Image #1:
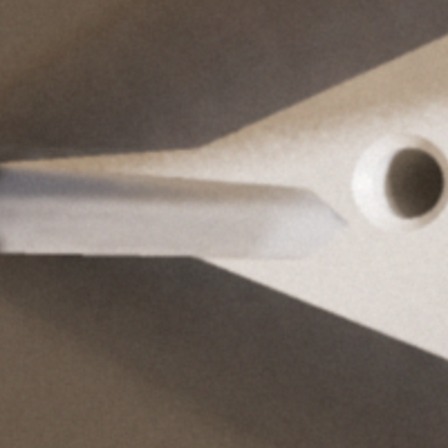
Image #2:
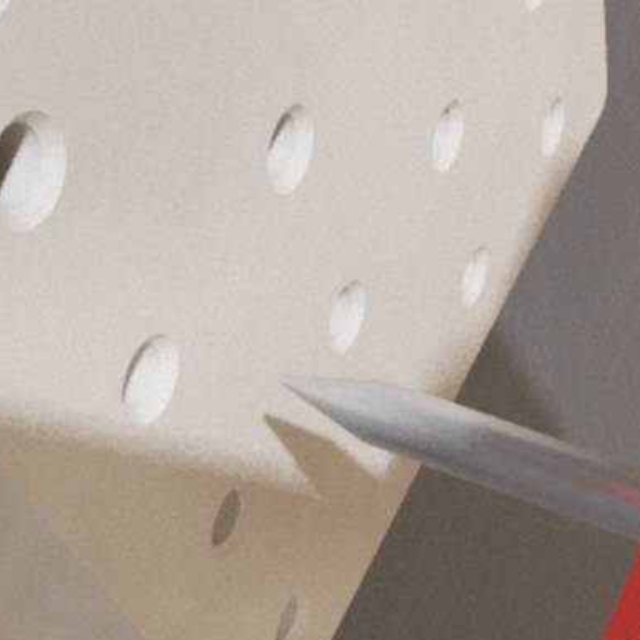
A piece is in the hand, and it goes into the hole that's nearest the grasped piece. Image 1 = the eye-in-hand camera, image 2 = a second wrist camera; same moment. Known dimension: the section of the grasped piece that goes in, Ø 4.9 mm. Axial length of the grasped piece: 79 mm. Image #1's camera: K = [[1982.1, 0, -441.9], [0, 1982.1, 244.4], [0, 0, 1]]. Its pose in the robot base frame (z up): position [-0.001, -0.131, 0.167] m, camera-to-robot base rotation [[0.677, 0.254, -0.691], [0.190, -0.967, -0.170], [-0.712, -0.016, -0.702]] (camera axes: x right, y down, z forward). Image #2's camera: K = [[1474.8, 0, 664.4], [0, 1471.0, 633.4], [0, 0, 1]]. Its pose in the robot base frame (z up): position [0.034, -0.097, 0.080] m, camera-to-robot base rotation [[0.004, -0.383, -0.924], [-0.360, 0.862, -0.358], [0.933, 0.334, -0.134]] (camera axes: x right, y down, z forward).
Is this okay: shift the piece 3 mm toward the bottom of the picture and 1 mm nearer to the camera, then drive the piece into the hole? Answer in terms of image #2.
Yes. It's already straight, so go ahead.
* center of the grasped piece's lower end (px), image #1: [344, 225]
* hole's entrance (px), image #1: [402, 182]
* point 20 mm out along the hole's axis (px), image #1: [275, 171]
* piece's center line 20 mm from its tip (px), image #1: [196, 218]
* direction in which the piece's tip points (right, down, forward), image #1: [0.73, 0.02, 0.68]
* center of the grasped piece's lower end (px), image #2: [283, 379]
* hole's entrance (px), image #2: [150, 380]
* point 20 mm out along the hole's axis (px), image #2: [396, 466]
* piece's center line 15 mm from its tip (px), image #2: [472, 445]
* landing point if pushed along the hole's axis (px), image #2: [168, 340]
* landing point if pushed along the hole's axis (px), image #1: [401, 228]
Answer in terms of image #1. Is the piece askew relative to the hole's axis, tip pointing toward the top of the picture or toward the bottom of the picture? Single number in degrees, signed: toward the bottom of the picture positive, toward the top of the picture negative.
0
